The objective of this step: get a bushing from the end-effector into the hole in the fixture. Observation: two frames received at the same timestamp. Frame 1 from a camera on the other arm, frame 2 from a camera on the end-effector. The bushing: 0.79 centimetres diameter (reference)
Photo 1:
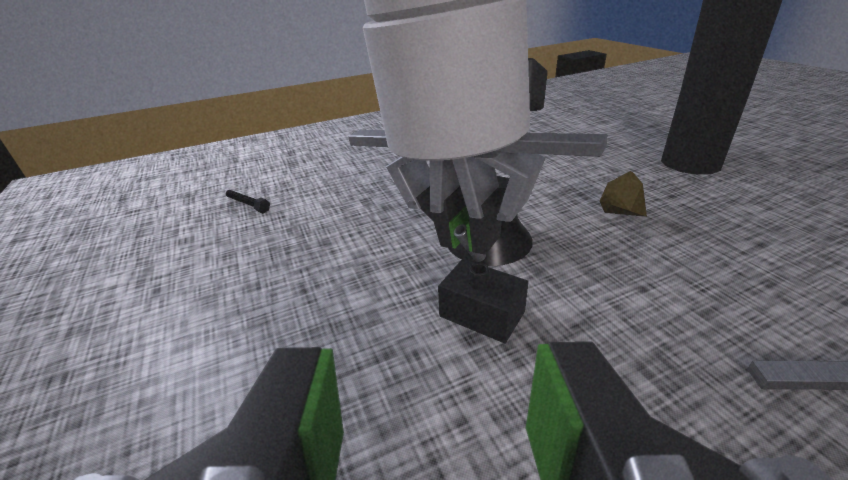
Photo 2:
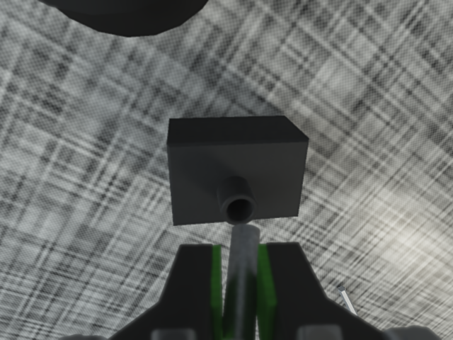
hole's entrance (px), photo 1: [479, 268]
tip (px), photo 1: [479, 255]
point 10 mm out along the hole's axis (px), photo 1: [479, 254]
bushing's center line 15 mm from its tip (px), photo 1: [469, 242]
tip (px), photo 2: [246, 230]
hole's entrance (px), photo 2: [240, 210]
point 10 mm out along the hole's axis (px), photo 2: [246, 231]
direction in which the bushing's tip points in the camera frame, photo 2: [0.10, -0.80, 0.59]
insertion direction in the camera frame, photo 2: [-0.15, -0.44, 0.88]
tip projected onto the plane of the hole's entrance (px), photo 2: [240, 211]
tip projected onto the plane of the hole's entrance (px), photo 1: [479, 268]
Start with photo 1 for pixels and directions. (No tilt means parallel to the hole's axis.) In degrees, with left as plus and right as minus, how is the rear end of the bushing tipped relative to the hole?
+23°
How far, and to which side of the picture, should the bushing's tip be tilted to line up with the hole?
23° to the left
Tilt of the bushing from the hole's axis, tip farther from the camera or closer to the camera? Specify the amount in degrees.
21° farther
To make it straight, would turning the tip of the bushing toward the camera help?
Yes
